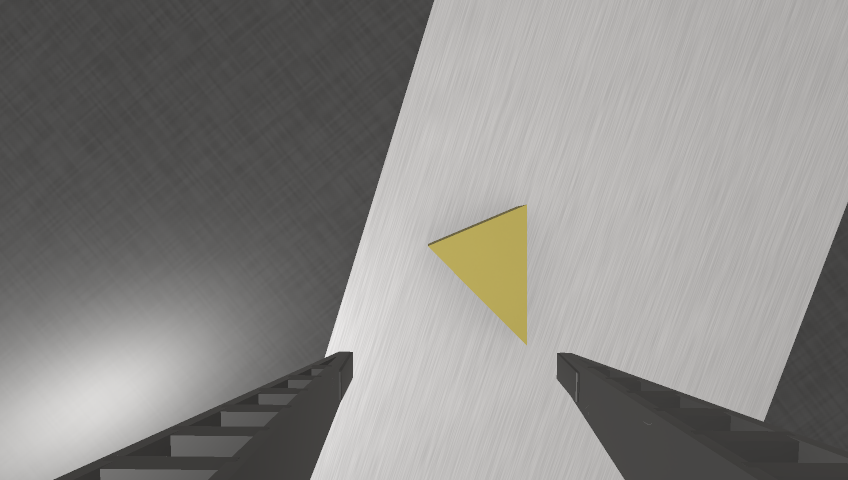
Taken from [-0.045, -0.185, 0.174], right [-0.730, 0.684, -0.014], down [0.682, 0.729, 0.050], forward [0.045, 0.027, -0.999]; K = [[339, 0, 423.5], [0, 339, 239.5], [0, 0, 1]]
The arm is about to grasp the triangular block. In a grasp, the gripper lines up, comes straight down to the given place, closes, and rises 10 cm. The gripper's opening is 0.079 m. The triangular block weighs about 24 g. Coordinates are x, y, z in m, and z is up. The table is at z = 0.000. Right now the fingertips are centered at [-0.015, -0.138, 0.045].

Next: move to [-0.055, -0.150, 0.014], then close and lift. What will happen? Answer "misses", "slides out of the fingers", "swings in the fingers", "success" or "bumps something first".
success

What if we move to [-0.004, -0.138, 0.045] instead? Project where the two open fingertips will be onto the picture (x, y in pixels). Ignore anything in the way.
[333, 382] and [536, 383]

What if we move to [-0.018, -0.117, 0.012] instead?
[402, 361] and [564, 362]

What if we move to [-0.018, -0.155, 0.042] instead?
[330, 324] and [529, 325]

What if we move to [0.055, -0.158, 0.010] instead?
[240, 398] and [397, 399]
